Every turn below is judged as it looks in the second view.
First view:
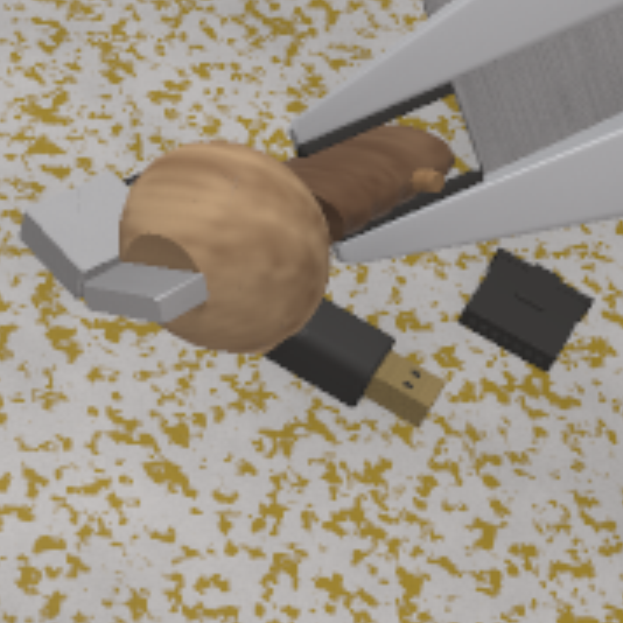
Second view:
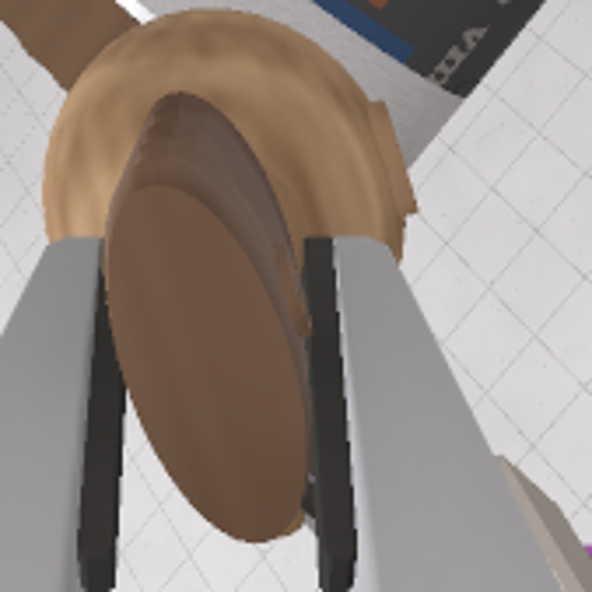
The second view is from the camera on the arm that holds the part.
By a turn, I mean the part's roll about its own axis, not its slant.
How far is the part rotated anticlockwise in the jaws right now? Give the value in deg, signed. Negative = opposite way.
+18
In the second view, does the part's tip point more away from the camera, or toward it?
away
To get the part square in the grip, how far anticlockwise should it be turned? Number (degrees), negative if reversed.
-18
